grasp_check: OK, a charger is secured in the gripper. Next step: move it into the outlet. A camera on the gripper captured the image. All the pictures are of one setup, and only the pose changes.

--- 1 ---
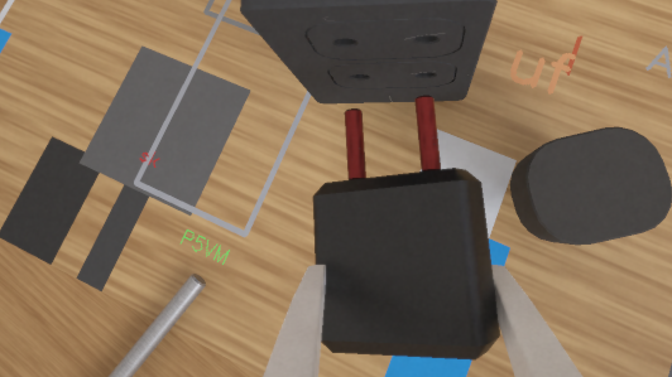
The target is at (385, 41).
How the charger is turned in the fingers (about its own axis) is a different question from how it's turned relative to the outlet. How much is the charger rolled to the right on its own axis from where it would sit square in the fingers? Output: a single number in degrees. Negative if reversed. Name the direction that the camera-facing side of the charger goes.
-30

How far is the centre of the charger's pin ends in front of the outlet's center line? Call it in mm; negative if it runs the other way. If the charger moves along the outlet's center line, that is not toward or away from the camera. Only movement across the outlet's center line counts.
-7.1

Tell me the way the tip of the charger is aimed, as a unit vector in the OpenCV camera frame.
[-0.06, -0.95, 0.29]

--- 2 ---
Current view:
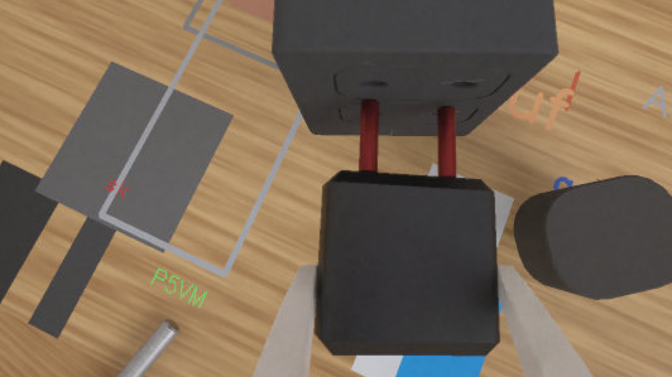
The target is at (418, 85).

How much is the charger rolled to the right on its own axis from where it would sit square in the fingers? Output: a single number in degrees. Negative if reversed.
12

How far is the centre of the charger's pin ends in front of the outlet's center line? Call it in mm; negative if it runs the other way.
-15.5

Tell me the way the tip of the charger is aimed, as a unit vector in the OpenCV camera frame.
[0.04, -0.95, 0.32]

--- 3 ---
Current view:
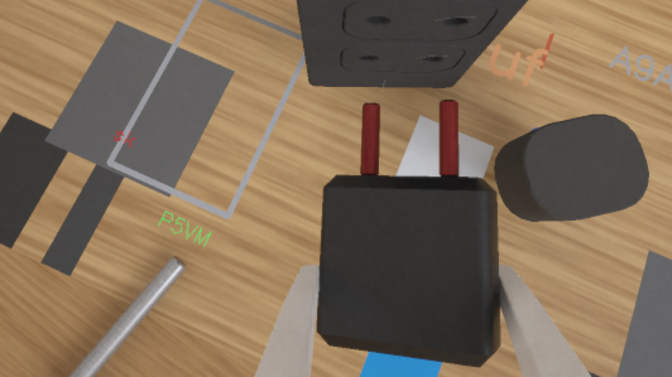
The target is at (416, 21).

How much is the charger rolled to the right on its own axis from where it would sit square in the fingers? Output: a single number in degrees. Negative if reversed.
-23

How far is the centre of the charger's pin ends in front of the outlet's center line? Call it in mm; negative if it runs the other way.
-1.3

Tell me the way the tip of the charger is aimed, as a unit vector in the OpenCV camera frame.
[0.03, -0.97, 0.24]

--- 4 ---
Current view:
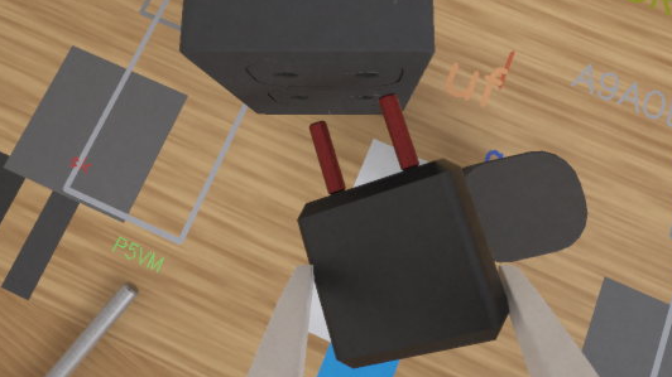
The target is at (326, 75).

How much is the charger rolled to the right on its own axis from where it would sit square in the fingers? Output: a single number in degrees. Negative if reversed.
-25

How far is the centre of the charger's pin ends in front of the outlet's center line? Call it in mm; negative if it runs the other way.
-0.1

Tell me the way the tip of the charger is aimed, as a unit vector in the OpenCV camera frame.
[-0.30, -0.93, 0.22]

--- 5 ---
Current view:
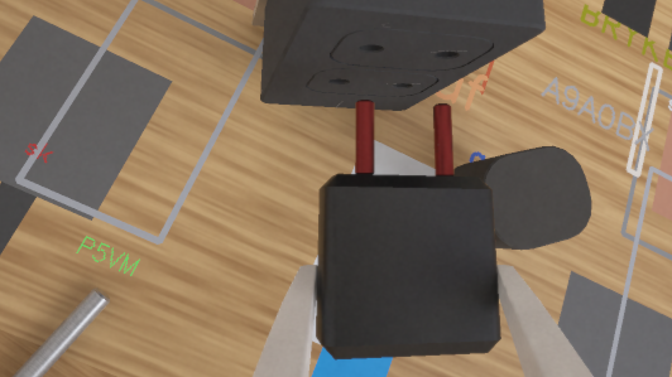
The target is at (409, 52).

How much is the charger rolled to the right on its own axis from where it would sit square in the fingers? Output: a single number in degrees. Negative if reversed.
12

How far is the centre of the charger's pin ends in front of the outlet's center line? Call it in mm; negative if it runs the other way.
-3.9

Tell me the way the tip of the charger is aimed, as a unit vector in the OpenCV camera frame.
[0.01, -0.96, 0.28]
